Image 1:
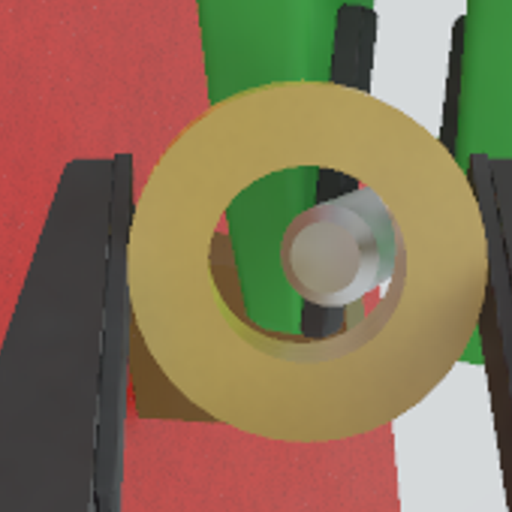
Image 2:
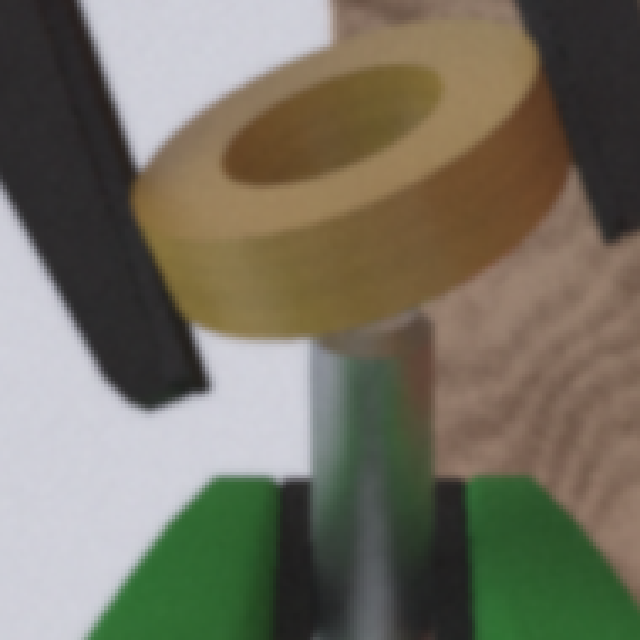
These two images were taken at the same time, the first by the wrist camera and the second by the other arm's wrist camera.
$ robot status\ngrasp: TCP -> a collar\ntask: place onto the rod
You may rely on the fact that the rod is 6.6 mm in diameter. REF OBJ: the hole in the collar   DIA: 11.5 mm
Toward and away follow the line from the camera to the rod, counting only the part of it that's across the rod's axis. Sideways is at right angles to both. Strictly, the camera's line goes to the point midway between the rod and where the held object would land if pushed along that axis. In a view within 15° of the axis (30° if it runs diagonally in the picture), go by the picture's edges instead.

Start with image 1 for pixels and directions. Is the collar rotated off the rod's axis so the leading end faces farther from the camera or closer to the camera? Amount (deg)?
farther, 17°

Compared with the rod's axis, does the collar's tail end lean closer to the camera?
yes

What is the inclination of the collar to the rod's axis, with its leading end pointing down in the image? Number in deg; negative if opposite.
-9

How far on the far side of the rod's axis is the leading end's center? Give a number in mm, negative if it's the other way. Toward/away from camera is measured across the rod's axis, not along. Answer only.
-0.6

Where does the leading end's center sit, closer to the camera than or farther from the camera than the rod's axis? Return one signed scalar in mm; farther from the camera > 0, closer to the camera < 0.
-0.6

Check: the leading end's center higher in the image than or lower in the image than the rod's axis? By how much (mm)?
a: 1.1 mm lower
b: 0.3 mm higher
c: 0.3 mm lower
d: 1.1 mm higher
d

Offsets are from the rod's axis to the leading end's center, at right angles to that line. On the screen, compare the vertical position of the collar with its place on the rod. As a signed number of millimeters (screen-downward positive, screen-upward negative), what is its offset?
-1.1 mm

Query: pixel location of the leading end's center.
[301, 250]

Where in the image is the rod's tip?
[325, 257]

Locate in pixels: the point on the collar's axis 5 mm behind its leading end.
[306, 262]

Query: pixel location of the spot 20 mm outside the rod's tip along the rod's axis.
[223, 309]

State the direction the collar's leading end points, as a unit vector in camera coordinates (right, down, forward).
[0.00, -0.07, 1.00]

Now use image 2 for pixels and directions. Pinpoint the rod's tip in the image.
[371, 311]

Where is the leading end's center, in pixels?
[372, 225]

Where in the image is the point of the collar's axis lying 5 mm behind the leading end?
[337, 138]

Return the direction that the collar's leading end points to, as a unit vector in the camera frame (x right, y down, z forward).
[0.34, 0.79, 0.51]

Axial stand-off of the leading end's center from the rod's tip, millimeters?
5.4 mm

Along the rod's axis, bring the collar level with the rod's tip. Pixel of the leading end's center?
[372, 322]

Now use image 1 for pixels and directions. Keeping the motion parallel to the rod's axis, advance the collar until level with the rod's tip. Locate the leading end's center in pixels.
[325, 239]
